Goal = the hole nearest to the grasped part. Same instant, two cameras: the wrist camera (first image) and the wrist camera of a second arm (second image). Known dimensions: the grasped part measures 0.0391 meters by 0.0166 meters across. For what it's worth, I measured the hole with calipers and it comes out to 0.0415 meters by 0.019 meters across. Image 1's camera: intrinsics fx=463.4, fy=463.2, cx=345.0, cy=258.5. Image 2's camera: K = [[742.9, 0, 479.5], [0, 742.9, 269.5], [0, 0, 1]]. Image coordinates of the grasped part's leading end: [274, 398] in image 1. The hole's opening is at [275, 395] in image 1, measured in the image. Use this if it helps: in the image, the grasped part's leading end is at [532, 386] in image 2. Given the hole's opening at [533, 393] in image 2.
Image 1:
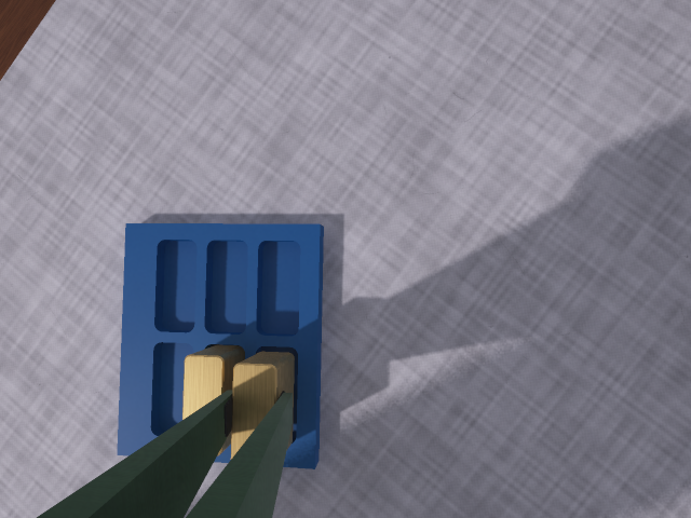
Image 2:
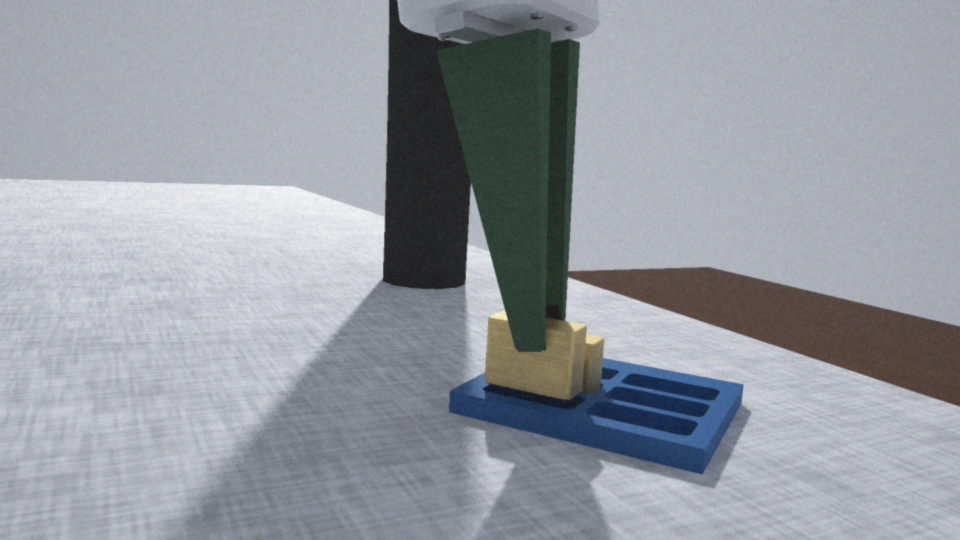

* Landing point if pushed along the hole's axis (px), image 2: [532, 393]
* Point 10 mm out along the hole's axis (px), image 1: [269, 401]
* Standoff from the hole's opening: 3 mm
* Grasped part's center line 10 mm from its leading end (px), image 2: [534, 363]
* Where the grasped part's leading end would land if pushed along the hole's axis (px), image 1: [276, 396]
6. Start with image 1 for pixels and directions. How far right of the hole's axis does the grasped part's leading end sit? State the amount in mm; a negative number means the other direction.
0
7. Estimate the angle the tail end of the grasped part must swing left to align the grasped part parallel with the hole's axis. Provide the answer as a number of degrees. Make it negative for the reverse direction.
0
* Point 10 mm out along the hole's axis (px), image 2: [535, 370]
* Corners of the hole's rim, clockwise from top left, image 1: [255, 345], [298, 347], [296, 445], [253, 442]
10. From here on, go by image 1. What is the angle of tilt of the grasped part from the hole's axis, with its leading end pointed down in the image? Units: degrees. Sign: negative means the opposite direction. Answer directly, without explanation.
0
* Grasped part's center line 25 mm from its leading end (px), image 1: [256, 415]
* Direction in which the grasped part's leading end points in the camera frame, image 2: [-0.06, 0.98, 0.17]
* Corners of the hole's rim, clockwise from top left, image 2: [479, 389], [499, 378], [587, 397], [571, 410]
